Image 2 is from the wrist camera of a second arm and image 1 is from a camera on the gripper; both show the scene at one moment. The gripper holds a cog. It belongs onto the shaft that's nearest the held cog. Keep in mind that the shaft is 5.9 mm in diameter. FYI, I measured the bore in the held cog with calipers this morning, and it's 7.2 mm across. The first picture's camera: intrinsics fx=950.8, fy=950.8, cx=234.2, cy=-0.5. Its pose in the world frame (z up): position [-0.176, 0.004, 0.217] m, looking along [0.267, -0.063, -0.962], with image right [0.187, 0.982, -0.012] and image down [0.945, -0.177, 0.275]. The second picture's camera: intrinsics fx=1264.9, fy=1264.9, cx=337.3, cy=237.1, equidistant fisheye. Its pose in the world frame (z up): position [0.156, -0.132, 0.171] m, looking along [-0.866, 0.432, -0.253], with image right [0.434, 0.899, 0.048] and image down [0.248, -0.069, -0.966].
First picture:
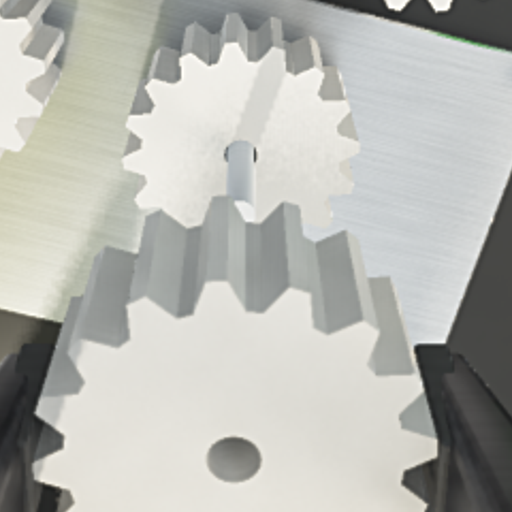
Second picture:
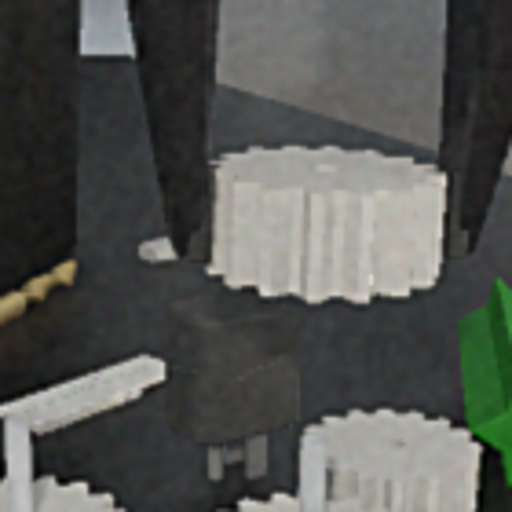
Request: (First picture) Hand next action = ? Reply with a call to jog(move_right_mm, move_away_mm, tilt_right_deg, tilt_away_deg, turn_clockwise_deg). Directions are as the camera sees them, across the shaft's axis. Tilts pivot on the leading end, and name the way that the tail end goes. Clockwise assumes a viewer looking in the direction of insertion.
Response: jog(0.3, 0.0, 0, 0, 0)
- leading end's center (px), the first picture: [235, 351]
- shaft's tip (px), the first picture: [239, 214]
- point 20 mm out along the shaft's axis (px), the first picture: [239, 271]
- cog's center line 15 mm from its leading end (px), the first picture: [234, 420]
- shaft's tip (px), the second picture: [314, 439]
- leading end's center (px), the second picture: [321, 266]
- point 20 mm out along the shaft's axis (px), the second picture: [318, 359]
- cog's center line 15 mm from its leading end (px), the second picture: [324, 200]
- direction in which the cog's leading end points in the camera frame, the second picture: [-0.05, 0.97, 0.25]
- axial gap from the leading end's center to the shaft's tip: 41.9 mm
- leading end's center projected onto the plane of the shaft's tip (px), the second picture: [313, 439]
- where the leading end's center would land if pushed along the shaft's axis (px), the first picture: [238, 214]

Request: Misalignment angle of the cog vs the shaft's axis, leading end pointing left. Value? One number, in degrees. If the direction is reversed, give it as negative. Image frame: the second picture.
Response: 0.0
